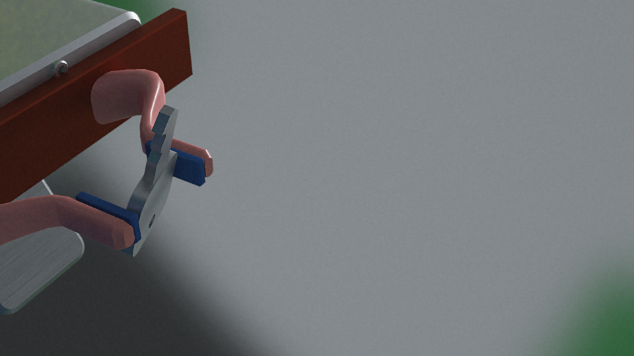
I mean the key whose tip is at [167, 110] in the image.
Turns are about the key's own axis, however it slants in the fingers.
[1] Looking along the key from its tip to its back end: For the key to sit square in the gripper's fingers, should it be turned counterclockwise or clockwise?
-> Clockwise
